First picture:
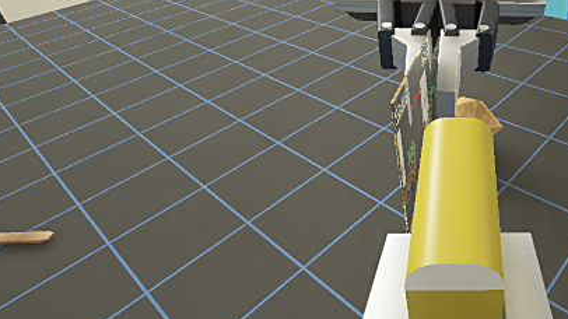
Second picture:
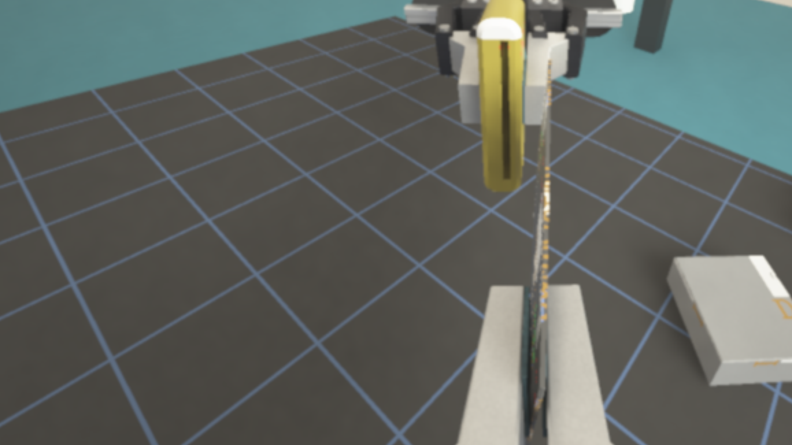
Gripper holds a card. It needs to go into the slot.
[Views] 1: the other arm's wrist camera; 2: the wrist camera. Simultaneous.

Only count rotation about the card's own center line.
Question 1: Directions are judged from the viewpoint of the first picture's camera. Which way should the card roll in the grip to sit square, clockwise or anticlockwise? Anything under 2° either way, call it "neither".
Clockwise
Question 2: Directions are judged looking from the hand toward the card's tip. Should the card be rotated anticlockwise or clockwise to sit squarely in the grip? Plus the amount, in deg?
Anticlockwise, 5°
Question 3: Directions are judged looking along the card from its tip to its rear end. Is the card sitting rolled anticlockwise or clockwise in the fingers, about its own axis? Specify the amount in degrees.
Anticlockwise, 5°
